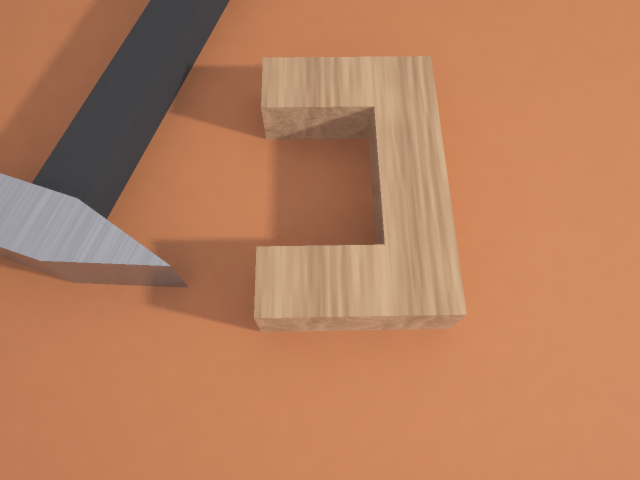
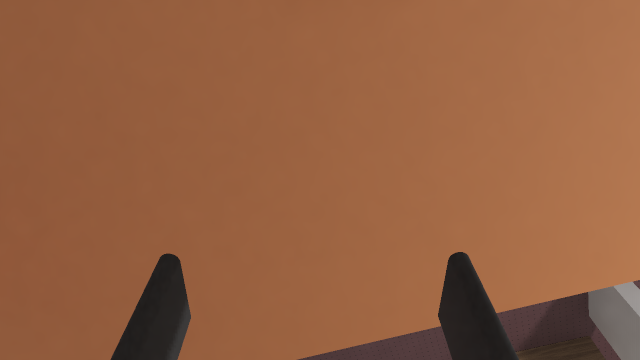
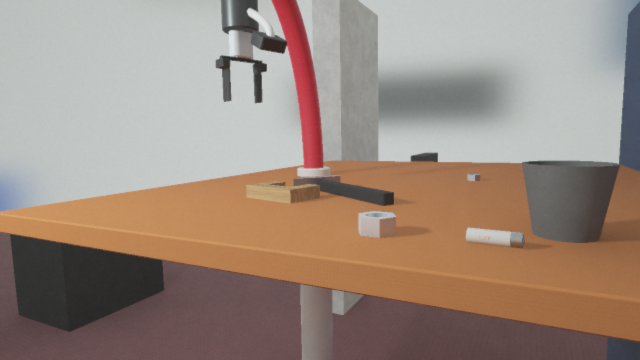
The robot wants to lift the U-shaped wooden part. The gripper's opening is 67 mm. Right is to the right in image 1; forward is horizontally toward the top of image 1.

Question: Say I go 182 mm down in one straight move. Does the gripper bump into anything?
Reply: Yes.
